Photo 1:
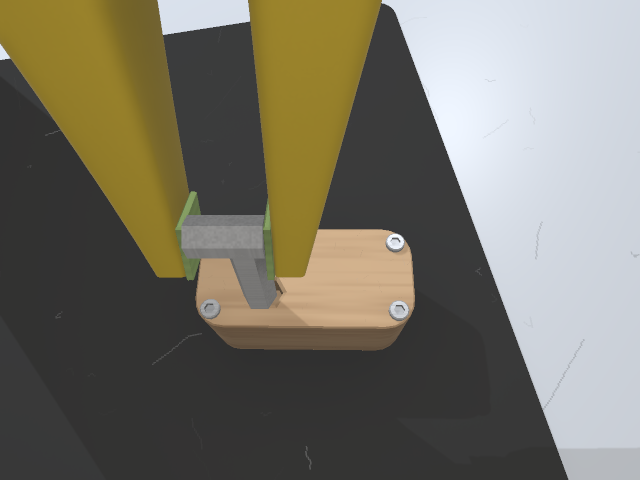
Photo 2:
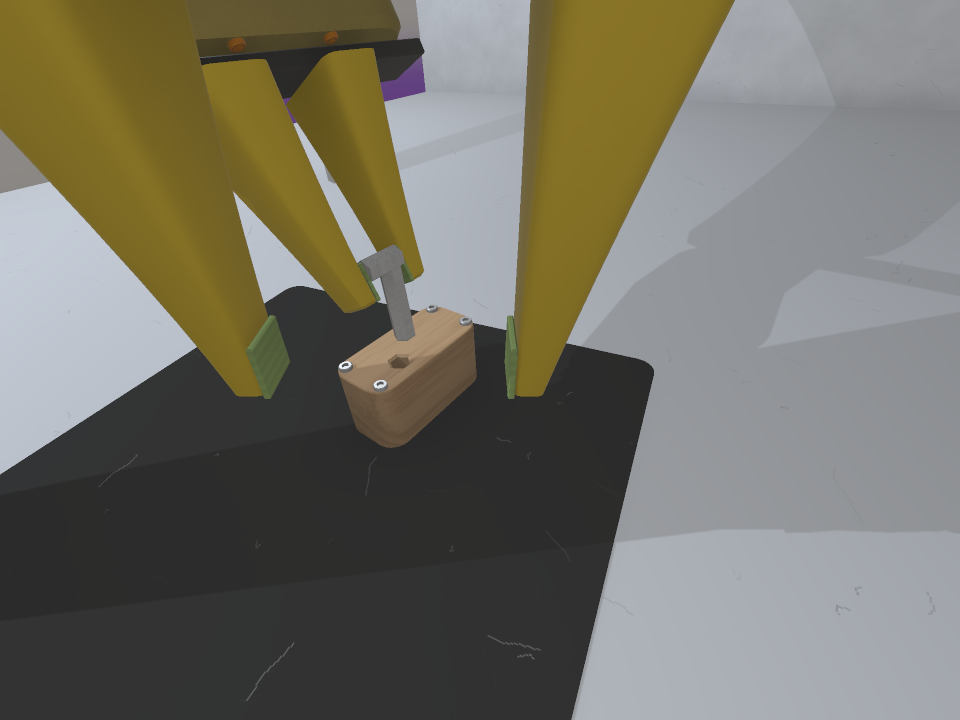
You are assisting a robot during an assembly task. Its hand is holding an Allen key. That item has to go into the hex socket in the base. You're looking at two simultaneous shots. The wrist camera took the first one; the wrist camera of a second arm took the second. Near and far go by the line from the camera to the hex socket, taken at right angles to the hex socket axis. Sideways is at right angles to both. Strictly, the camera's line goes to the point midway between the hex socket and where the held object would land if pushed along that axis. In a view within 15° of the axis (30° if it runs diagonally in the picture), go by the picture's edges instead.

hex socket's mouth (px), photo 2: (400, 361)
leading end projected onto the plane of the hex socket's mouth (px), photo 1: (267, 311)
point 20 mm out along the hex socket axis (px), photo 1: (259, 270)
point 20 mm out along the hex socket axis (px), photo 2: (392, 325)
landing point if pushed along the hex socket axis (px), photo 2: (410, 365)
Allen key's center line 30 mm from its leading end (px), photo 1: (246, 247)
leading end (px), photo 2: (405, 336)

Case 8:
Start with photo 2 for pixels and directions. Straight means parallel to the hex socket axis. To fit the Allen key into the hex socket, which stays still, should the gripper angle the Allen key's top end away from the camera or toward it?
Angle the top end 4.0 degrees toward the camera.
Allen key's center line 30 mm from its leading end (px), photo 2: (390, 271)

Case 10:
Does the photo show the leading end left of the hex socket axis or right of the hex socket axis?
right
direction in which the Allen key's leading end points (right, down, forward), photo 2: [0.11, 0.81, 0.57]

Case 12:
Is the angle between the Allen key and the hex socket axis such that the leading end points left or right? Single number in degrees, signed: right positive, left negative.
2.1

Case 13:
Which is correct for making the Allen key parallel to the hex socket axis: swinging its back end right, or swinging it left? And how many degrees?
right, 2.1°

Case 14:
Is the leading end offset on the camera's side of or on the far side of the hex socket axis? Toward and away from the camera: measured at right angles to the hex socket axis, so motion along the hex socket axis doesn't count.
camera's side

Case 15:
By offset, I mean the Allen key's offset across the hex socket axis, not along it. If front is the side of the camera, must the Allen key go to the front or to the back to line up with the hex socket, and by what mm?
To the back, 4.9 mm.
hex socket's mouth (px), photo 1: (267, 291)
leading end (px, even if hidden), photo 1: (260, 296)

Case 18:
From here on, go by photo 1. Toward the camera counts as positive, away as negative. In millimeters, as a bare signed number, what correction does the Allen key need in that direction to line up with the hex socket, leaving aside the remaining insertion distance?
-6.0
